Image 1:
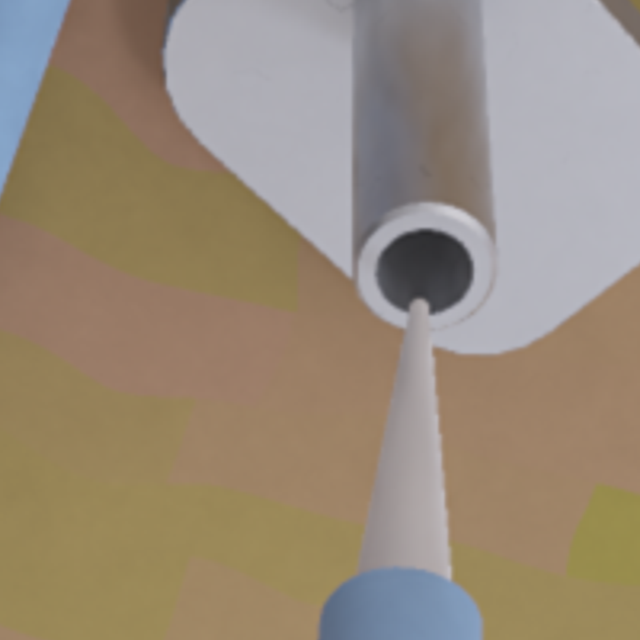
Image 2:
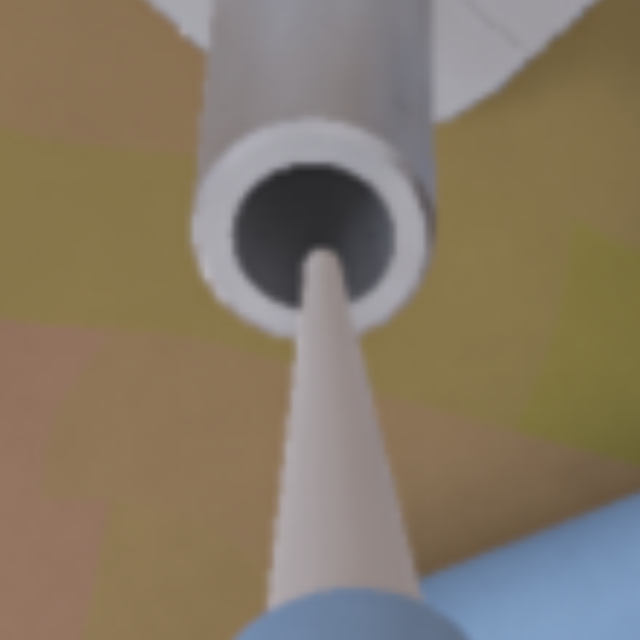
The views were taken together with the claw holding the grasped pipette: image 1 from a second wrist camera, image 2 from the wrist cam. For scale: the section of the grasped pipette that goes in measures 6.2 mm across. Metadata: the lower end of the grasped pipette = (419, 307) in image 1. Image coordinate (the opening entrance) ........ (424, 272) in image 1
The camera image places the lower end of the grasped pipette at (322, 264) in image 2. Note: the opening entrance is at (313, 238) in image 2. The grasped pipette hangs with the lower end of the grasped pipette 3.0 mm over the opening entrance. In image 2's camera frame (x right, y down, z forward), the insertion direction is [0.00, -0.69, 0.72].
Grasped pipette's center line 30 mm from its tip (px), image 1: (400, 634)
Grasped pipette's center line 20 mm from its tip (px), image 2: (341, 547)
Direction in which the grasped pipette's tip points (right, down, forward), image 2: [-0.05, -0.69, 0.72]
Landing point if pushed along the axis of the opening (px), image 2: (323, 226)
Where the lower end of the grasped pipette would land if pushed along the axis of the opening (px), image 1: (418, 279)
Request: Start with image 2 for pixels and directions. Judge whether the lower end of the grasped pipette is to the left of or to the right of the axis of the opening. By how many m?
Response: Right, 0.0004 m
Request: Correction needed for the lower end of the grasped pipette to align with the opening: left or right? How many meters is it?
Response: Left, 0.0004 m
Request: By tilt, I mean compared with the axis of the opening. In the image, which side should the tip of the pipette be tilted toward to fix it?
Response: Right
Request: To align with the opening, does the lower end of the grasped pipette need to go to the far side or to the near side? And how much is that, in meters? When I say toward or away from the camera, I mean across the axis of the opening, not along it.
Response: Far side, 0.0005 m
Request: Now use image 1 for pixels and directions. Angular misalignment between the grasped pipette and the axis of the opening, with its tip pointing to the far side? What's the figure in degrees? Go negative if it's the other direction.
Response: 0
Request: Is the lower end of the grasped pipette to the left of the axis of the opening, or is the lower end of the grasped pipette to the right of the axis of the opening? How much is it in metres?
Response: Left, 0.0004 m
